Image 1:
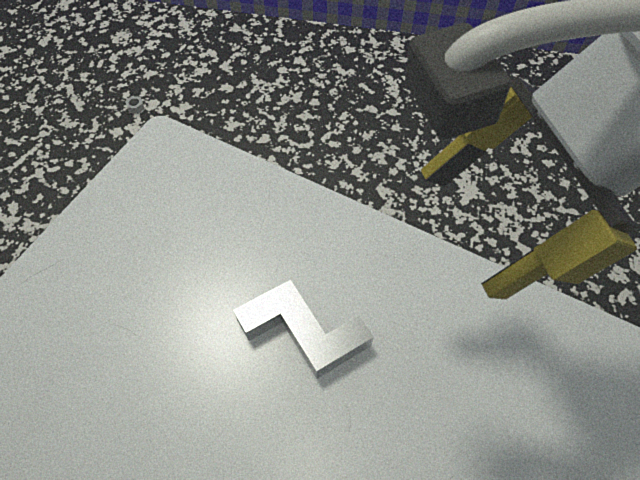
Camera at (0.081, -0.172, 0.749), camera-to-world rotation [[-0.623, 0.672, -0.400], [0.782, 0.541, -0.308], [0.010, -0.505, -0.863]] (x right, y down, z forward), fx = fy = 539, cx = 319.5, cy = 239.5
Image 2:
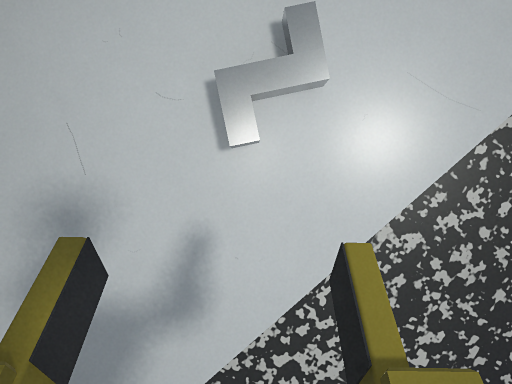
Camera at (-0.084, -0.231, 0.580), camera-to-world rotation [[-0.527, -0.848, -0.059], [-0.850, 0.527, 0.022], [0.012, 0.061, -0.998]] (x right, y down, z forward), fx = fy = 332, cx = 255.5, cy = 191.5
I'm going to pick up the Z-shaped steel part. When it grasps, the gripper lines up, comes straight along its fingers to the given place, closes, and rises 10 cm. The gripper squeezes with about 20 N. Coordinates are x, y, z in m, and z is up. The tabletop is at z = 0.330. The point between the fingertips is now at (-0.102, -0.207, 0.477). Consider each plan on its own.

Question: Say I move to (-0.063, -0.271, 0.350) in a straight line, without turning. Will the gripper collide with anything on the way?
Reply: Yes

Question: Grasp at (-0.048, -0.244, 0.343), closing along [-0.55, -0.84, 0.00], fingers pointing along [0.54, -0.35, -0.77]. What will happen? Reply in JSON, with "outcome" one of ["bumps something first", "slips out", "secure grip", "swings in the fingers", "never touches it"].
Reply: {"outcome": "secure grip"}

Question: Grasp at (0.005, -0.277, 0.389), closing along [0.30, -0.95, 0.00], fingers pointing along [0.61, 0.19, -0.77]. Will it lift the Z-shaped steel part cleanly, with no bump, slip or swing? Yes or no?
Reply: No

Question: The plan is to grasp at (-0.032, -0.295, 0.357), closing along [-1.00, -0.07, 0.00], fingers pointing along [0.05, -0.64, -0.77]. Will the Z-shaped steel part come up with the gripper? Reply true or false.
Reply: false

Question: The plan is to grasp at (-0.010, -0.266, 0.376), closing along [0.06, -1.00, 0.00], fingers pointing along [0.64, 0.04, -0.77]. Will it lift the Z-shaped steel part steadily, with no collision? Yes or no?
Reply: No

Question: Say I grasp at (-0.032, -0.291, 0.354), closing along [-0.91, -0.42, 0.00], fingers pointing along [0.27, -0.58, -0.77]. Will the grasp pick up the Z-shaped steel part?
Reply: No
